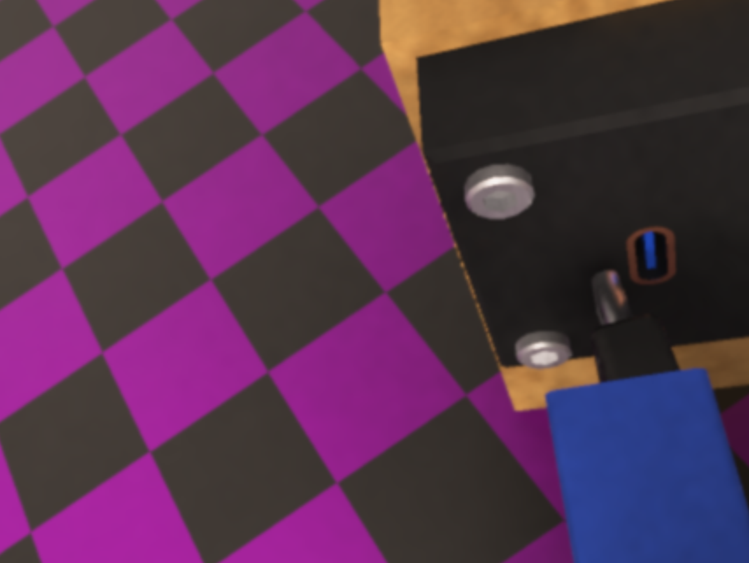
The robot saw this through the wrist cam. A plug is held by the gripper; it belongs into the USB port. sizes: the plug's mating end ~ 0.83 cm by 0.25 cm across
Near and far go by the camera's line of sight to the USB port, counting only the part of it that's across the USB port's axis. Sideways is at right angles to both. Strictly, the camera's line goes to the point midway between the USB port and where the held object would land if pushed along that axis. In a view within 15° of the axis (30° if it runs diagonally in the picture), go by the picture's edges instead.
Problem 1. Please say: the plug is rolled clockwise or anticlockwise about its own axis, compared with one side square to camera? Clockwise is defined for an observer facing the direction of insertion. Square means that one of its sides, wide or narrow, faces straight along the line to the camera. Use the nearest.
Clockwise
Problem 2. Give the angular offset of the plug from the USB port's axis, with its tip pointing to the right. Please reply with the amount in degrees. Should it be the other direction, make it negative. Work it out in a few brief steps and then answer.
Tip at (606, 290)
10 mm back along its center line: (637, 379)
If it were straight, that would be at (622, 381)
The difference has a component of 14.9 px to the right
At about 11.3 px/mm, that's 14.9 / 11.3 = 1.3 mm
Its back end leans asin(1.3 / 10) = 7° that way, so its tip points to the left
Answer: -7
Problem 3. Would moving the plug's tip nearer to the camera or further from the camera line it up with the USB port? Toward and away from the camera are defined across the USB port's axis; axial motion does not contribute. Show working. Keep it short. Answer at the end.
Tip at (606, 290), USB port at (651, 256)
Gap along the axis ≈ 1.2 mm
Pushed straight in, it lands at (604, 280)
Its miss has a component of 15.7 px further from the camera
Scale that way ≈ 5.39 px/mm
Offset = 15.7 / 5.39 = 2.9 mm
Answer: Nearer
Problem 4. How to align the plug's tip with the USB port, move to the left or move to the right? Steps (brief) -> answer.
Tip at (606, 290), USB port at (651, 256)
Gap along the axis ≈ 1.2 mm
Pushed straight in, it lands at (604, 280)
Its miss has a component of 51.1 px to the left
Scale that way ≈ 10.82 px/mm
Offset = 51.1 / 10.82 = 4.7 mm
Answer: Right
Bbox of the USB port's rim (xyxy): [633, 231, 668, 280]
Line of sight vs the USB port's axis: 58°
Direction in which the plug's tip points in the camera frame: [-0.09, -0.80, 0.59]
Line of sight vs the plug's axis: 60°
